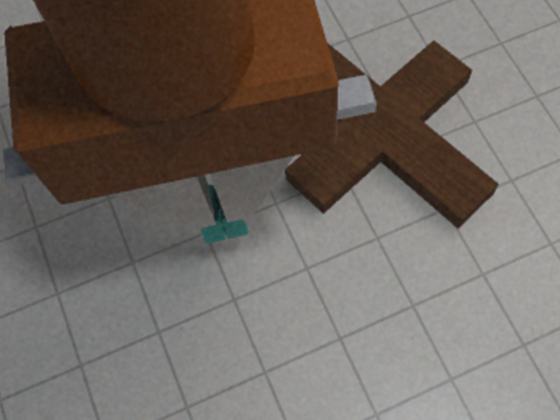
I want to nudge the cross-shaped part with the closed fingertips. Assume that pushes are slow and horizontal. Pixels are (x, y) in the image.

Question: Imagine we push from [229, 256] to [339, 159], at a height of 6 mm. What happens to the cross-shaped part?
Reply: It slides along with almost no turn.
